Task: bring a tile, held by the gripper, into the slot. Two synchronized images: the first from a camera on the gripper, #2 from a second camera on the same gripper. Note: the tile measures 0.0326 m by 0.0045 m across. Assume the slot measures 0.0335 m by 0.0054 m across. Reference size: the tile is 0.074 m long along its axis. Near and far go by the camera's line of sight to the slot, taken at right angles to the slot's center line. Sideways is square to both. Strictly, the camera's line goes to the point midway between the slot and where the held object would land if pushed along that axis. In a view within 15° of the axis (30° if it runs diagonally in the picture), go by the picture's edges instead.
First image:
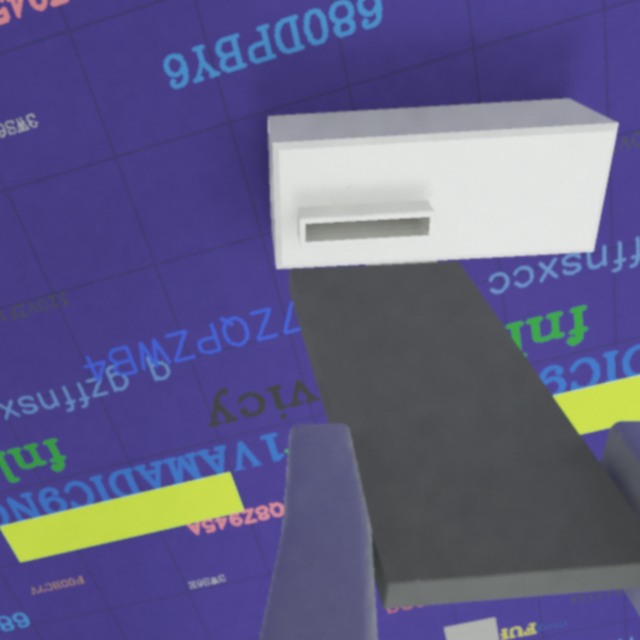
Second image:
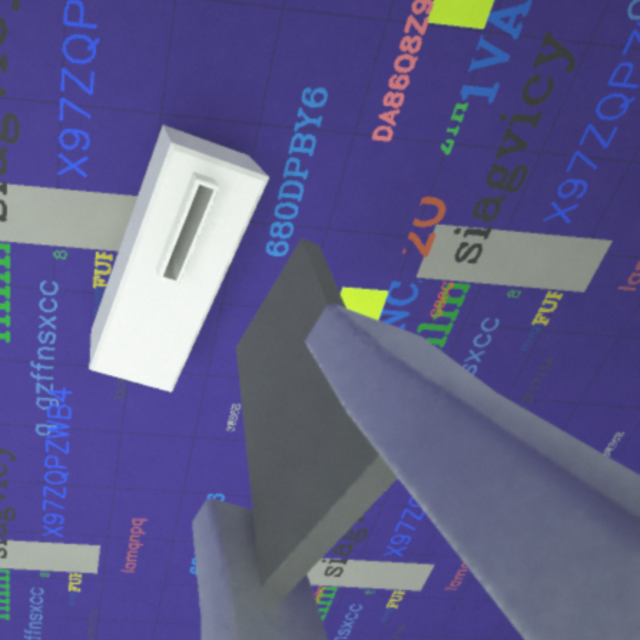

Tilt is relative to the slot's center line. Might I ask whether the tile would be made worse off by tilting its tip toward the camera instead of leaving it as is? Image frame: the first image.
Yes

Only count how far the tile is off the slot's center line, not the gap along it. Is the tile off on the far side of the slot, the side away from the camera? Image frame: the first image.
No

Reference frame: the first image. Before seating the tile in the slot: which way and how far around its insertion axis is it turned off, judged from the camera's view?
clockwise 3°

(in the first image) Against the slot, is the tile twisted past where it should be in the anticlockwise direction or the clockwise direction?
clockwise

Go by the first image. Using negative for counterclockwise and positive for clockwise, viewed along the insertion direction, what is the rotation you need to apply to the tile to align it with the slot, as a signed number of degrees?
-3°

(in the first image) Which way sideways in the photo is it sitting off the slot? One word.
left

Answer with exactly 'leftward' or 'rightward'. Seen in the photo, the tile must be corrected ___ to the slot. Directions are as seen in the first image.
rightward

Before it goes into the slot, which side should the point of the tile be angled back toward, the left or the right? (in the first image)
It should be angled back toward the right.

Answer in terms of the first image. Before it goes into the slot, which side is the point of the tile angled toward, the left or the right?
It's angled toward the left.

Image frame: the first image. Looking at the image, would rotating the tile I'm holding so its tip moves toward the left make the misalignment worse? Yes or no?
Yes
